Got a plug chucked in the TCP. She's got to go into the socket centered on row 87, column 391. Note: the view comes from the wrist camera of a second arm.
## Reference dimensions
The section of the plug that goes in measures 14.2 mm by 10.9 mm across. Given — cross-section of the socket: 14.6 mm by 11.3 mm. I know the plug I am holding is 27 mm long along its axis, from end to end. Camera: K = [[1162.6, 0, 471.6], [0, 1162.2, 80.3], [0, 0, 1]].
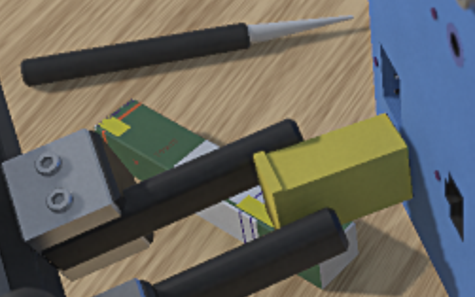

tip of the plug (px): (400, 155)
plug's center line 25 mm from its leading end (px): (279, 198)
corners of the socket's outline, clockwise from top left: (379, 41), (399, 77), (402, 133), (383, 97)
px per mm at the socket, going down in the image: 5.1
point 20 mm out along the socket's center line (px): (292, 114)
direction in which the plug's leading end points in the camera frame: [0.90, -0.31, 0.31]
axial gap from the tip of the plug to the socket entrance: 1.4 mm
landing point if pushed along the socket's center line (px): (406, 153)
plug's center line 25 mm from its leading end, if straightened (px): (276, 190)
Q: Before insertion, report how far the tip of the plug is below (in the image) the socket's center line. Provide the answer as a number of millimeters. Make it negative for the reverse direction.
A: 13.3
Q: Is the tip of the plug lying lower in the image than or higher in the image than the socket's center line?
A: lower
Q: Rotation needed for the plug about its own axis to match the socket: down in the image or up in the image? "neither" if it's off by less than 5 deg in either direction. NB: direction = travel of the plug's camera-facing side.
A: neither
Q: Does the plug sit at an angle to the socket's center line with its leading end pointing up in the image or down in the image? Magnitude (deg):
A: up, 4 deg
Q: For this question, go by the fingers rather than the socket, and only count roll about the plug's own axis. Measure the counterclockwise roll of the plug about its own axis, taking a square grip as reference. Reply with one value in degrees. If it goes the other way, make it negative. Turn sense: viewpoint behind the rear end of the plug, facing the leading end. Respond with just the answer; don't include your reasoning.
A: 19
